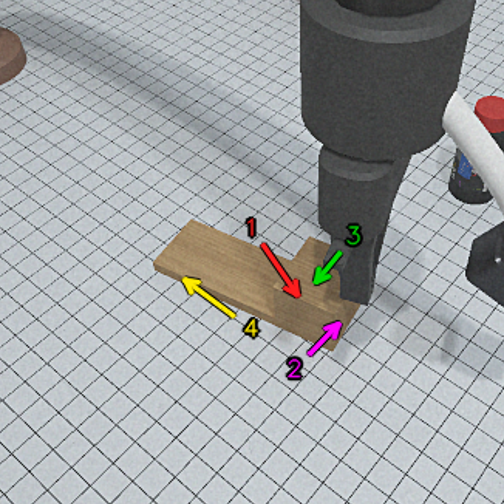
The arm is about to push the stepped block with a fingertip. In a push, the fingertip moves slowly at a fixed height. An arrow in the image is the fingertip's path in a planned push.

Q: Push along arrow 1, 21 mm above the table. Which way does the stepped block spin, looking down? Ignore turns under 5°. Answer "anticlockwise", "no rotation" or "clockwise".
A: no rotation
